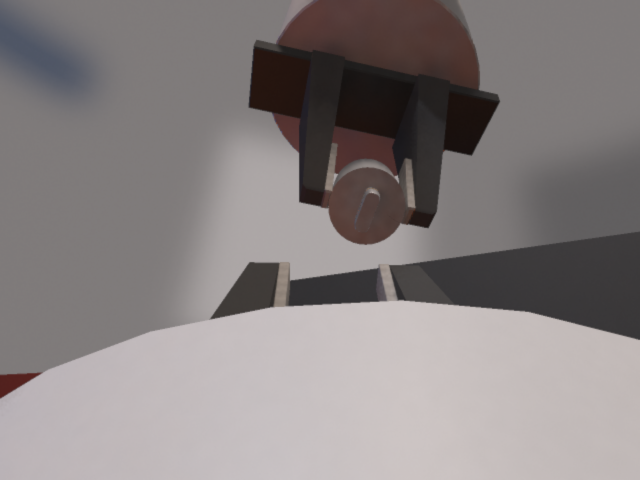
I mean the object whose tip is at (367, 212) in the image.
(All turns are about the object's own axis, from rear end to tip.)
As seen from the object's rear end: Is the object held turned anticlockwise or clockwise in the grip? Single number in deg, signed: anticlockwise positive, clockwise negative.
7
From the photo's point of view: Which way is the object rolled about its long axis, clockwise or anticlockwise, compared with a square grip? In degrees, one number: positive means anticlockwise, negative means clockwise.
-7
